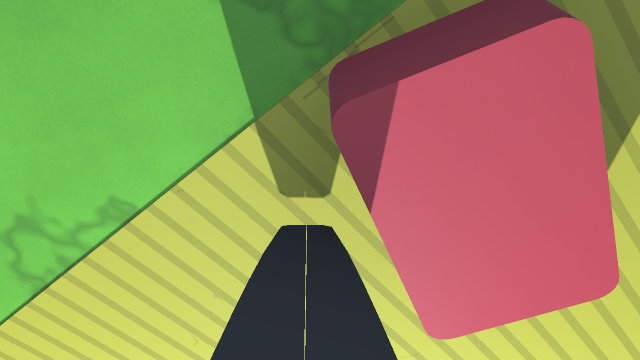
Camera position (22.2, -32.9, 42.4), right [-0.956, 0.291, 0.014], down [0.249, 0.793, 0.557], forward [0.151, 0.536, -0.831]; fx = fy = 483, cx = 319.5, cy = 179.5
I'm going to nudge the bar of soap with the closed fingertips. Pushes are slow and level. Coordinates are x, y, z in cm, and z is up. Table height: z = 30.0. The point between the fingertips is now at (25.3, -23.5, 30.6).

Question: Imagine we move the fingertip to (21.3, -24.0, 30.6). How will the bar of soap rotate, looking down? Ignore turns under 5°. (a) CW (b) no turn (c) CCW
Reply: b

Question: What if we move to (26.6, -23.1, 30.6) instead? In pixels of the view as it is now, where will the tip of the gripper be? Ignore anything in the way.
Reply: (273, 250)

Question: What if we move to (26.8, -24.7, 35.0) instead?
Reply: (229, 330)
